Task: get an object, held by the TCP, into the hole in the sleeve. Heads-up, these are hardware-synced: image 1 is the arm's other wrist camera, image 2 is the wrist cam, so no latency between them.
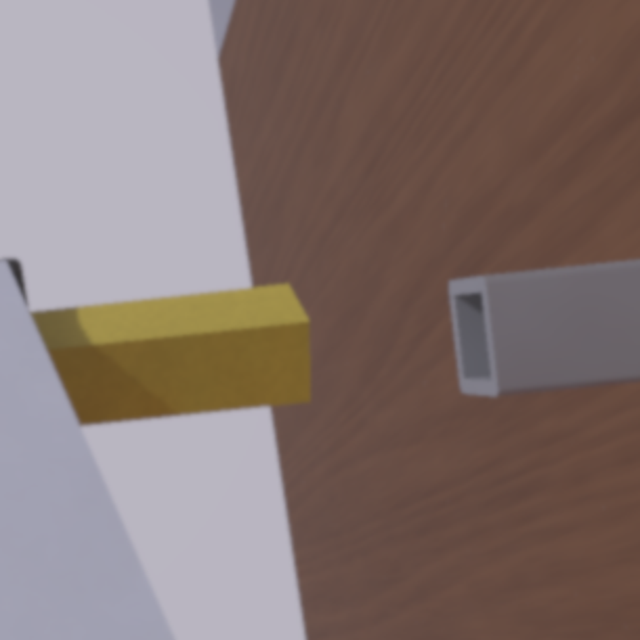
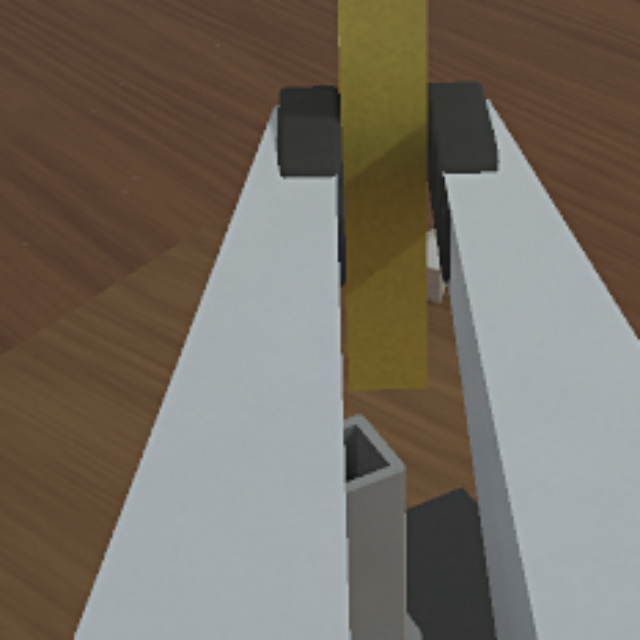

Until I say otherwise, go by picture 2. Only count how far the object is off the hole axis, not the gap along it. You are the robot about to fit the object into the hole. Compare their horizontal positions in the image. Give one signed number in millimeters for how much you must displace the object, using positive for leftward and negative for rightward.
+5.5 mm
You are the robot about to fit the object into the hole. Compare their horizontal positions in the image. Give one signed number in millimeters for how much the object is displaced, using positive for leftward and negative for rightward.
-5.5 mm
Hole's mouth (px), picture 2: (342, 456)
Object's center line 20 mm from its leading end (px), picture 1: (93, 364)
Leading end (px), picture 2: (386, 365)
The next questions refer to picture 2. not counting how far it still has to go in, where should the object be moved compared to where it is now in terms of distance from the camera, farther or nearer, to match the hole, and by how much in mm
farther, 7.3 mm
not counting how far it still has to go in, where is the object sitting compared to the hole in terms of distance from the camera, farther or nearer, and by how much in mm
nearer, 7.3 mm
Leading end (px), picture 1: (299, 342)
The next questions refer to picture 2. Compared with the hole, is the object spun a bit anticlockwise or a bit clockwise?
clockwise
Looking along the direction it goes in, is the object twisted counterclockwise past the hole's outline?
No.
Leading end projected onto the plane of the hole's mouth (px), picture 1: (500, 321)
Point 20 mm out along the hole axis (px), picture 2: (338, 323)
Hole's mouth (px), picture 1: (472, 336)
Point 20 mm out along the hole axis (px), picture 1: (276, 356)
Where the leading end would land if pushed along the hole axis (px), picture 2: (387, 497)
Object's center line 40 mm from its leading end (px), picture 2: (381, 44)
